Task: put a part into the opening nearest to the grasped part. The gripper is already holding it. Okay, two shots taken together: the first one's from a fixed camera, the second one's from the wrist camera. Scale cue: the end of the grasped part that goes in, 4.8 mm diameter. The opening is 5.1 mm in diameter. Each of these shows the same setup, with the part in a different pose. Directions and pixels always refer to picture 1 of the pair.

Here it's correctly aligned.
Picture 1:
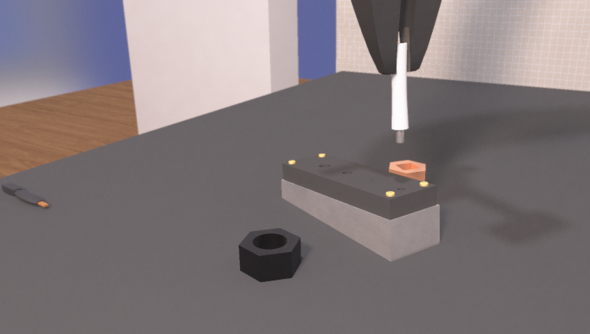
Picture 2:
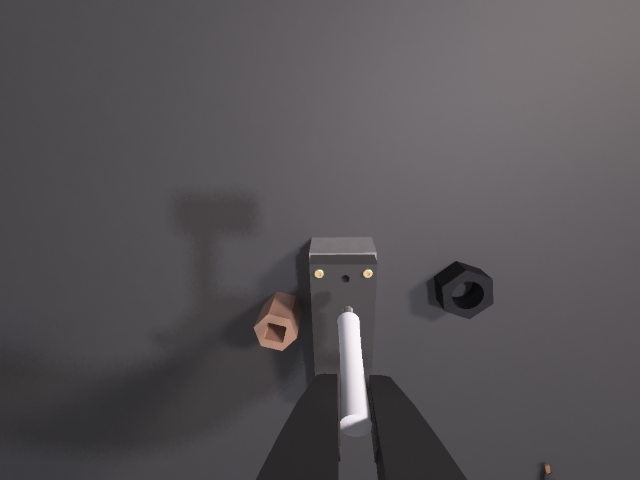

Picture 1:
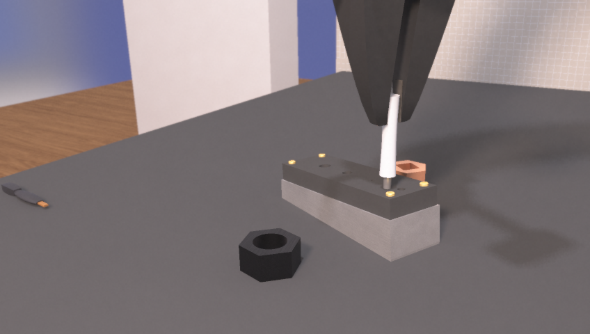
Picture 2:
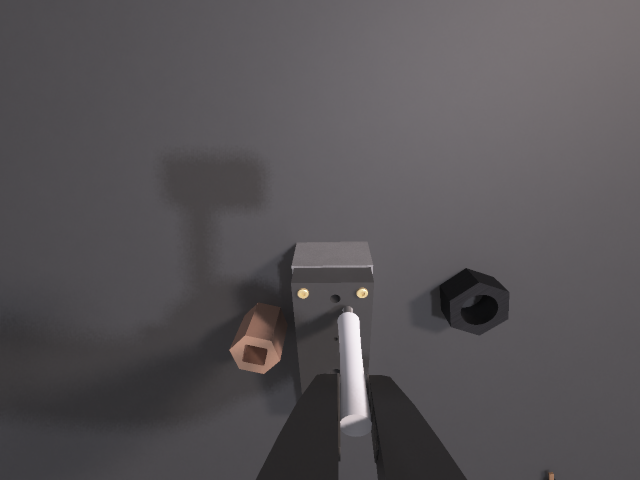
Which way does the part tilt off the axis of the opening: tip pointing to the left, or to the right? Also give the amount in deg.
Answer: 4 degrees left
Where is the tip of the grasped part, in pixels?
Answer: (387, 188)
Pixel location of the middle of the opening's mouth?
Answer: (401, 189)
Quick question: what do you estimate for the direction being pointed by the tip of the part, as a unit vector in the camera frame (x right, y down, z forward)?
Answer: [0.01, 0.95, 0.32]
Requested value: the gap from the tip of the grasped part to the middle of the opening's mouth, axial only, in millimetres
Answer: 0.6

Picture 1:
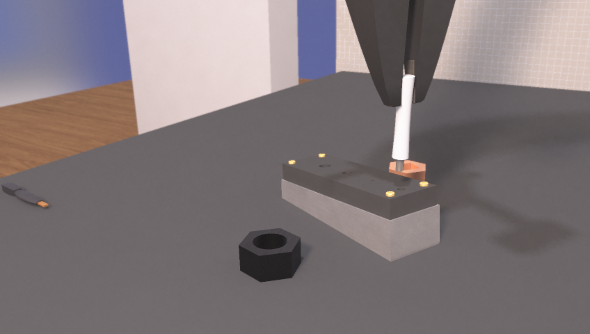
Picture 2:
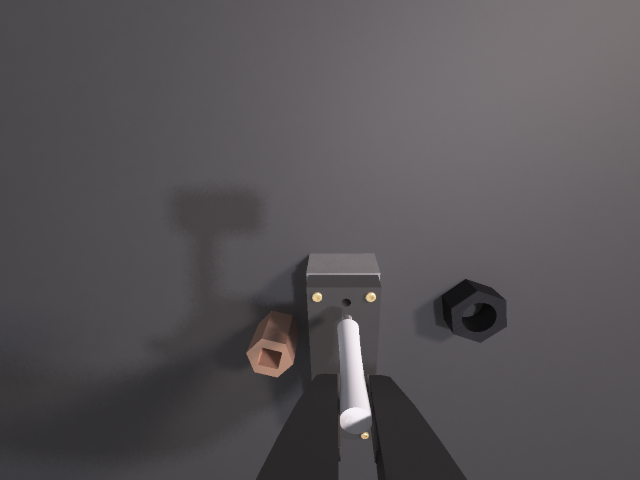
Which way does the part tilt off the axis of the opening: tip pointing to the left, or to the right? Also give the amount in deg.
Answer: 5 degrees left
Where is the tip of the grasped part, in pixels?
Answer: (399, 170)
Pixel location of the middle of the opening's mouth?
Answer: (401, 189)
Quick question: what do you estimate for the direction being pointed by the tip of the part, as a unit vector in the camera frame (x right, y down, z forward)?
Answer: [0.00, 0.93, 0.36]
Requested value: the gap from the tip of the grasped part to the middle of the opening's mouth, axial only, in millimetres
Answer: 11.8

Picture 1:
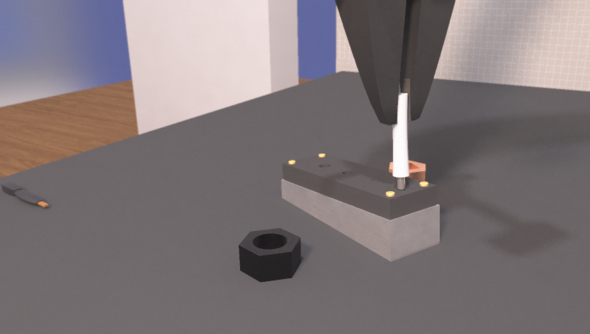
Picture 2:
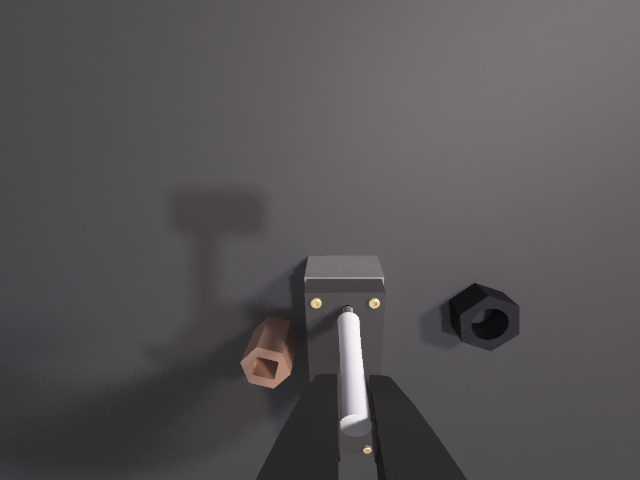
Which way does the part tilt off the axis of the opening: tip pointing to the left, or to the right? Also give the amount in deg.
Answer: 0 degrees
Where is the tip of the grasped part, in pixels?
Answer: (401, 188)
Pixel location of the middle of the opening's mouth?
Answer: (401, 189)
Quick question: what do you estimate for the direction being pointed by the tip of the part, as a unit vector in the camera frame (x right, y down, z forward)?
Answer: [0.07, 0.96, 0.25]
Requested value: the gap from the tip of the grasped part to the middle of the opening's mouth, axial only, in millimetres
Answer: 0.4
